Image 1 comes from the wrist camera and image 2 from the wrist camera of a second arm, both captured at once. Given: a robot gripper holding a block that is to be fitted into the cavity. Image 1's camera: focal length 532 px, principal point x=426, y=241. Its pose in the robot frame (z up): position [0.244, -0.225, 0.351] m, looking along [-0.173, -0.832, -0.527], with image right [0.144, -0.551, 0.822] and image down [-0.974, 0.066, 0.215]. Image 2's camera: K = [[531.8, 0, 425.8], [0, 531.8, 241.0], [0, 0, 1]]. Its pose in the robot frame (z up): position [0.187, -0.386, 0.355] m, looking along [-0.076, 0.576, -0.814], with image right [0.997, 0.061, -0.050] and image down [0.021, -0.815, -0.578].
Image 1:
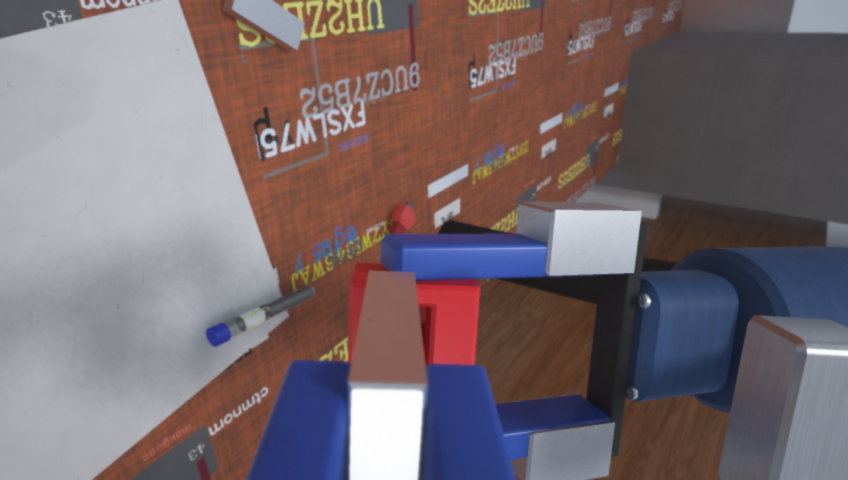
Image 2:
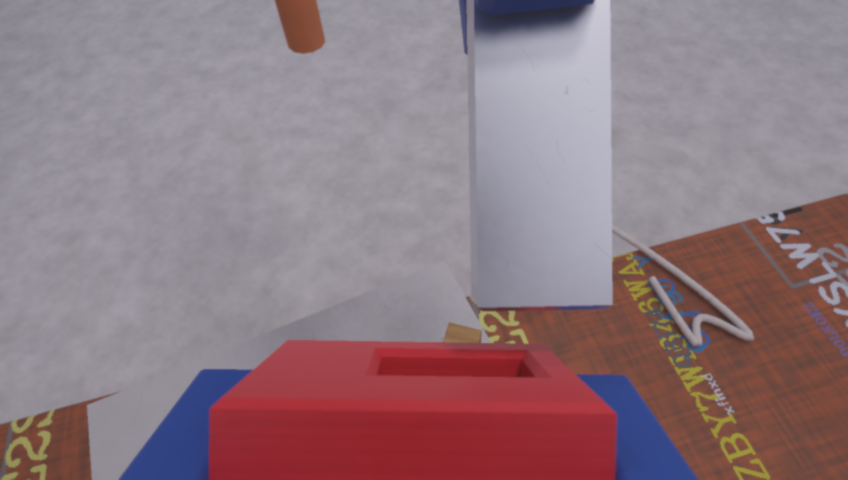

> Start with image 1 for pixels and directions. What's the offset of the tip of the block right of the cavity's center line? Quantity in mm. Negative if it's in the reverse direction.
-3.6

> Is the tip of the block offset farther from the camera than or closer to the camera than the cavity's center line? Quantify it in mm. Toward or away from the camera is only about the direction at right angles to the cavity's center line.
closer, 15.0 mm

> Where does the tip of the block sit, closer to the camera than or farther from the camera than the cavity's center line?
closer

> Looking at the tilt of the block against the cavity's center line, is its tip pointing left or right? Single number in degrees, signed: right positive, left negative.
0

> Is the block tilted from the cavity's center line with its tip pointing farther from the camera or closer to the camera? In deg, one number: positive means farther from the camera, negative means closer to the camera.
-2

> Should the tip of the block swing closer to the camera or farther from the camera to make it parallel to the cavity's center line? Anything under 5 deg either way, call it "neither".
neither
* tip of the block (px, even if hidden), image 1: x=390, y=310
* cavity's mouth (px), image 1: x=402, y=349
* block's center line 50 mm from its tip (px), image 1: x=386, y=405
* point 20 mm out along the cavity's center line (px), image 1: x=403, y=379
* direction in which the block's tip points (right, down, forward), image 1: [-0.05, -0.22, 0.97]
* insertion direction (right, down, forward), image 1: [-0.05, -0.18, 0.98]
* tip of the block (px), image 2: x=537, y=305
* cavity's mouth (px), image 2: x=454, y=361
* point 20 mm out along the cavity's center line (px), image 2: x=457, y=244
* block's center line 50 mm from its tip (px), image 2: x=534, y=22
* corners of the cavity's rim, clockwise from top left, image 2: x=381, y=349, x=521, y=351, x=541, y=375, x=374, y=372
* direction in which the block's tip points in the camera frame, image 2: [0.02, 1.00, 0.03]
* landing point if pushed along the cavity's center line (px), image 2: x=536, y=356
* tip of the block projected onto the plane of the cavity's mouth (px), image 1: x=390, y=300

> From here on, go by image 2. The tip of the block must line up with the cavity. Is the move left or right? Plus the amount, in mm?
left, 14.1 mm

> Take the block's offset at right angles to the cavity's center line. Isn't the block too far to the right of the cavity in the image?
Yes

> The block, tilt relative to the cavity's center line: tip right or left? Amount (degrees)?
right, 2 deg

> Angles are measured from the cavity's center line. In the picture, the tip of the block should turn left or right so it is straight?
left
